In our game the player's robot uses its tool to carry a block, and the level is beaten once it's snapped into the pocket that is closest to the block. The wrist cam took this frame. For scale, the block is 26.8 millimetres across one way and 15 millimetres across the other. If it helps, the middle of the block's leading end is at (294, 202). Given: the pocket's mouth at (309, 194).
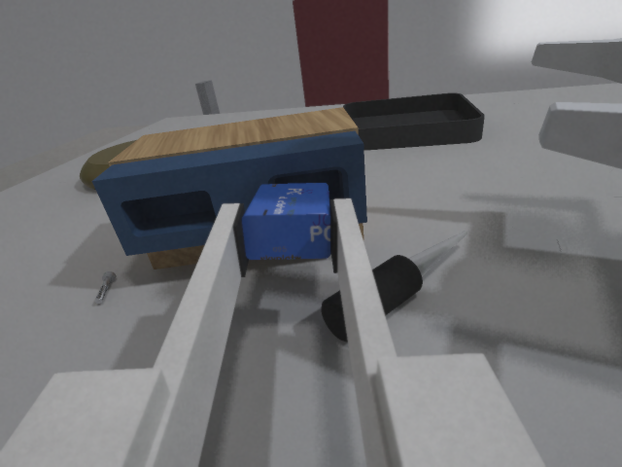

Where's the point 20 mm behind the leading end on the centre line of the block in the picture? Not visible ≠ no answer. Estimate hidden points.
(290, 220)
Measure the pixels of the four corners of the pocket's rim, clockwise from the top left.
(271, 180), (342, 170), (345, 208), (278, 217)
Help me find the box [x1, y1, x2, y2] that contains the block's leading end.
[259, 182, 329, 220]
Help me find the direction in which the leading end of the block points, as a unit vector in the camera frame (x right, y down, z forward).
[0.03, -0.40, 0.92]
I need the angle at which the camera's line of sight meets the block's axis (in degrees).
19
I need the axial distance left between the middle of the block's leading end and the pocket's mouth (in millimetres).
8.0
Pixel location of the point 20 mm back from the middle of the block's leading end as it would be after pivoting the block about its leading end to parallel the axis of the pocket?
(296, 226)
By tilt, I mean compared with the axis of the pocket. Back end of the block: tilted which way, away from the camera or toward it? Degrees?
Toward the camera, 7°
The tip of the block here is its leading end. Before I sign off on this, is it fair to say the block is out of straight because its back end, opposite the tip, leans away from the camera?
No
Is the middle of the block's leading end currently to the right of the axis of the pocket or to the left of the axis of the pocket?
left
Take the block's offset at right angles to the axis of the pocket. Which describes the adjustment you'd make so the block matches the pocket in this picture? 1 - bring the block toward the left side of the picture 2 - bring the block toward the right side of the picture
2
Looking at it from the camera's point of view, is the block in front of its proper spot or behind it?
front
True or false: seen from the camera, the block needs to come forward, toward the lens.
False
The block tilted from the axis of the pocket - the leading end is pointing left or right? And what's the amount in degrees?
5° right
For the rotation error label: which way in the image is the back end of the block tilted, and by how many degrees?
Left, 5°
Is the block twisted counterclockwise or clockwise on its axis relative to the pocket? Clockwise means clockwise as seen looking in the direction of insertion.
clockwise
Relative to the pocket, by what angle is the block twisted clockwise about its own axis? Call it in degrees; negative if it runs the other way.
5
